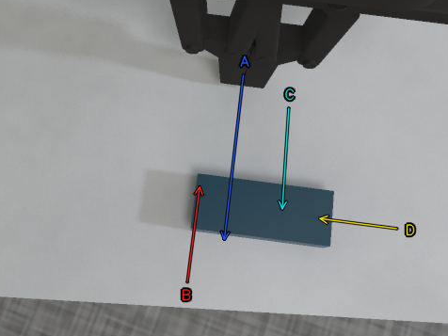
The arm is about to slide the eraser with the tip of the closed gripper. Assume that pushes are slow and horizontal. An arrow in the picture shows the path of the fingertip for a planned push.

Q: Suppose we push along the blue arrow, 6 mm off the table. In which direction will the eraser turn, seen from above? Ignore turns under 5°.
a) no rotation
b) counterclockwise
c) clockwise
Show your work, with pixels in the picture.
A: The push goes from (243, 74) to (224, 239).
In the picture, it goes mostly down.
The center of mass is at (261, 211).
The push's line passes left of the center of mass.
Pushing down, left of the center of mass, turns it counterclockwise.
Answer: b
